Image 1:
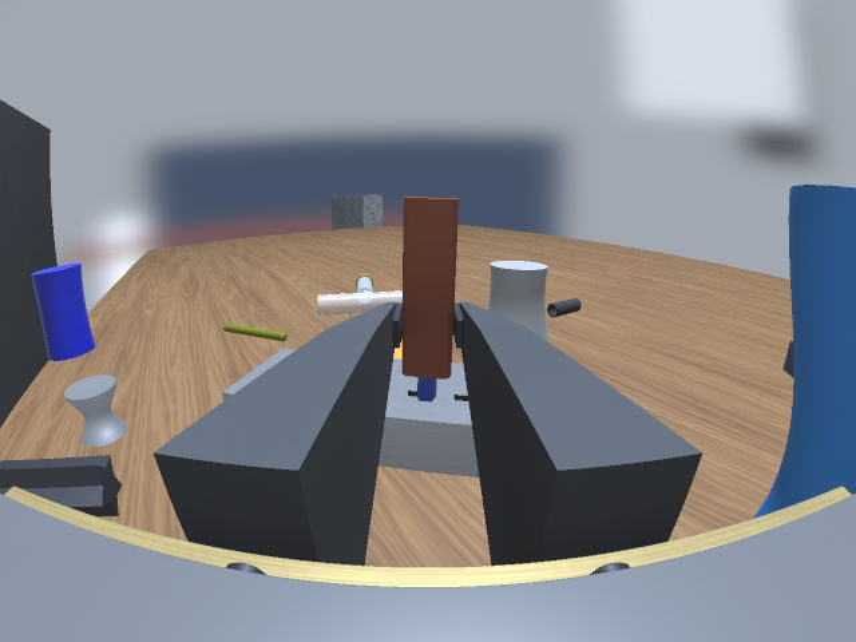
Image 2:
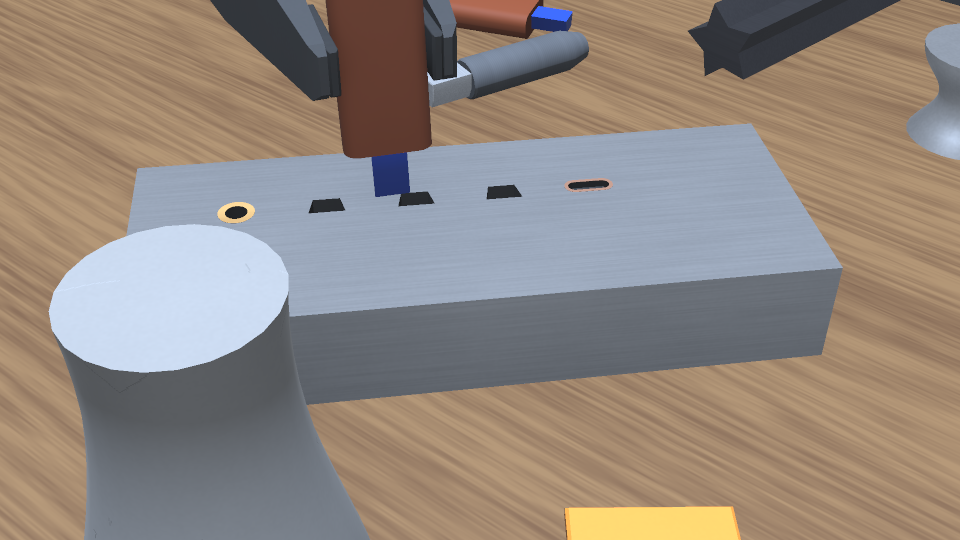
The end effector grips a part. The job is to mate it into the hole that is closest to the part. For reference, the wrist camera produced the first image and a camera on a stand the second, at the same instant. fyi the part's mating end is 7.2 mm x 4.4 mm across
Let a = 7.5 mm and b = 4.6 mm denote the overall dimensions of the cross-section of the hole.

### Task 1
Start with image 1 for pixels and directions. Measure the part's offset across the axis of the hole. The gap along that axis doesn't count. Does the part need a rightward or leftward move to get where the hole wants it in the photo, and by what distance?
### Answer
Leftward, 4 mm

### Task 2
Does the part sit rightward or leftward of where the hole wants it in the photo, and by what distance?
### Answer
Rightward, 4 mm

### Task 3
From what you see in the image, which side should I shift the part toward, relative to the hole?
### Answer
The left

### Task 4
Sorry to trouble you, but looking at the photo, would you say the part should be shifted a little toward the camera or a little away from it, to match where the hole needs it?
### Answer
away

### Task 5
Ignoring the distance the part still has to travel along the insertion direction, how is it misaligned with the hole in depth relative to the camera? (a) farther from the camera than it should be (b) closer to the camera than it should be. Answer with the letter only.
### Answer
b

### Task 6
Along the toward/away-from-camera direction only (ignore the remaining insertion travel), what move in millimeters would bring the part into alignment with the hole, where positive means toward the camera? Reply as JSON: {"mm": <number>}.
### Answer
{"mm": -4}

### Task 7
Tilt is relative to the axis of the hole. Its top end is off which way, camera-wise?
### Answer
Toward the camera.

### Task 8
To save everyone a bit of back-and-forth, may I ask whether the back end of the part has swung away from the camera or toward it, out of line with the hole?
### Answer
Toward

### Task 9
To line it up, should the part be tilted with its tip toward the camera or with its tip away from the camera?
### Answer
Tilt it 1.7° with its tip toward the camera.
